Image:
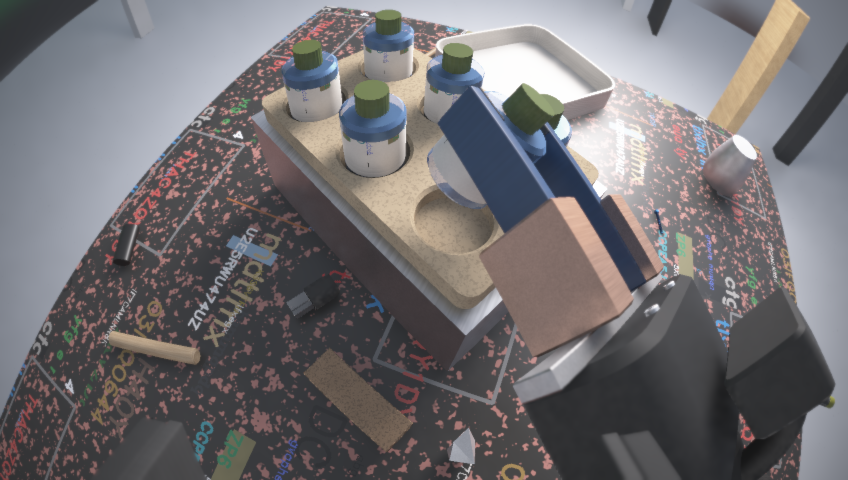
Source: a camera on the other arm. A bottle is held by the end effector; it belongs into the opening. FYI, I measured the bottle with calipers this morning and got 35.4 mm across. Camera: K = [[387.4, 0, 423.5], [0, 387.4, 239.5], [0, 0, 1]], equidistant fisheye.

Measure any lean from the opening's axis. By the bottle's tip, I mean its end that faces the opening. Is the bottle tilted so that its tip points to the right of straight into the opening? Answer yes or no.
no
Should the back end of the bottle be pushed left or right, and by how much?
Left, 29°
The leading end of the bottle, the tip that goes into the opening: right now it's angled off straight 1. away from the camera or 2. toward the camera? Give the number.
2
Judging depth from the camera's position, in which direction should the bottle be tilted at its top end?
Toward the camera's position
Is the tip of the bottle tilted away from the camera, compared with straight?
No
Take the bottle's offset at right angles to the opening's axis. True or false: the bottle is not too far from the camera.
False
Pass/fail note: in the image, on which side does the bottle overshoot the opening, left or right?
Left
